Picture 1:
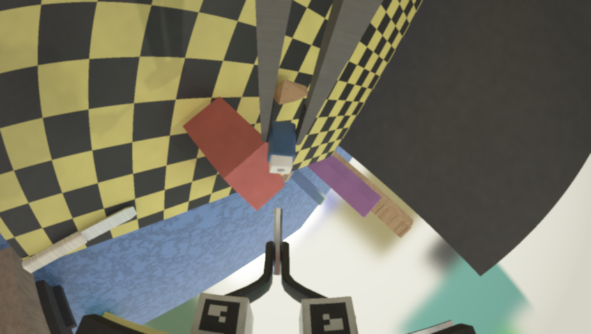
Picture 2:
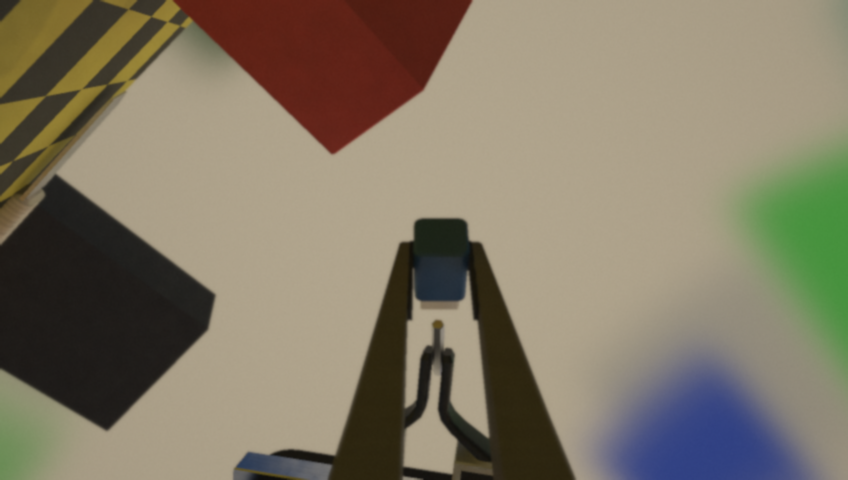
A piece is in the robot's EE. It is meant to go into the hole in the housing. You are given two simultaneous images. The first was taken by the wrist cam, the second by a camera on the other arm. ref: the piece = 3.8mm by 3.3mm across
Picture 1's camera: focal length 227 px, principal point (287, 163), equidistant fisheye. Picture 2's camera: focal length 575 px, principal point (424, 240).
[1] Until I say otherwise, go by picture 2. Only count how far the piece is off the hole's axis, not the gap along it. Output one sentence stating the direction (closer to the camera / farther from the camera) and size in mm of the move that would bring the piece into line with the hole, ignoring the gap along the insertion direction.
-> Move it 2.8 mm closer to the camera.
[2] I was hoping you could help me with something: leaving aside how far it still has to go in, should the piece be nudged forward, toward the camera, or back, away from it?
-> forward
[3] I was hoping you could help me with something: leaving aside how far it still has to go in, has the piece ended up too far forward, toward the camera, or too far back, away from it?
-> back
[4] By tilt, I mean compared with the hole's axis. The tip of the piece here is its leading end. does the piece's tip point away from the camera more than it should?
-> no
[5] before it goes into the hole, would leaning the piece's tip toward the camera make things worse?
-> yes
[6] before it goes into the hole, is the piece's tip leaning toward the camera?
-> yes
